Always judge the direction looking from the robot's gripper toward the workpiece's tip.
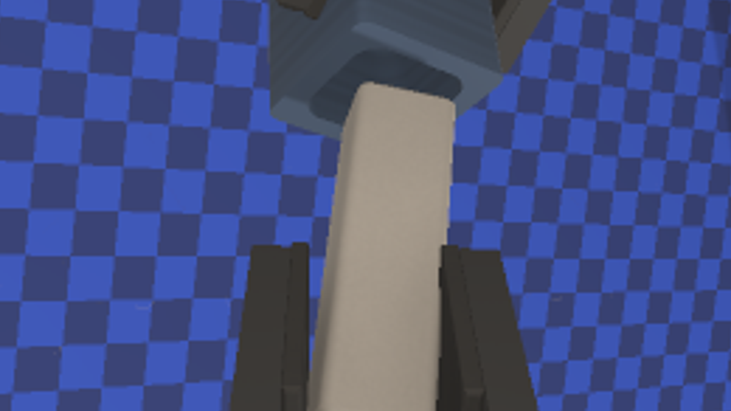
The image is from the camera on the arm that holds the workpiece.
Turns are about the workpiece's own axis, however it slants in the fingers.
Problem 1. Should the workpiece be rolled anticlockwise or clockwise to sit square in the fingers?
Anticlockwise

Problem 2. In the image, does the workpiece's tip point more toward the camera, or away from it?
Away

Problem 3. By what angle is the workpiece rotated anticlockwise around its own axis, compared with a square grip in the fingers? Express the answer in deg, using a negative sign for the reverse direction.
-11.1
